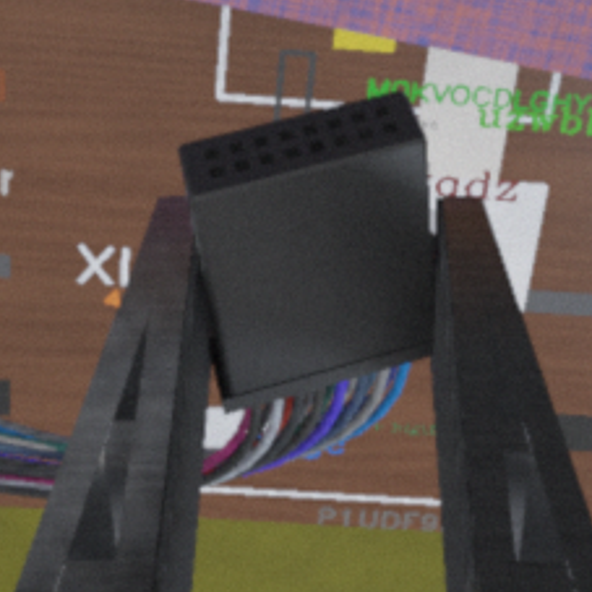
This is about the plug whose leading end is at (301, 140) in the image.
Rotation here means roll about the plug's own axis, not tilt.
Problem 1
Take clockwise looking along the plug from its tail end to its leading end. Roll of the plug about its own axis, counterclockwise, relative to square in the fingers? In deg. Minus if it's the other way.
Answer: -15
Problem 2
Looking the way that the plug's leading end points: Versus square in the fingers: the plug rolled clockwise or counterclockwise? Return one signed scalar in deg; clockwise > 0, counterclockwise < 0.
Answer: 15
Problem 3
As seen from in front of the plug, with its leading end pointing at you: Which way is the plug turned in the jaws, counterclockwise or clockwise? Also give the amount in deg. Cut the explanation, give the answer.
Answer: counterclockwise, 15°
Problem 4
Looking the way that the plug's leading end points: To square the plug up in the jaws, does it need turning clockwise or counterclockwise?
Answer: counterclockwise
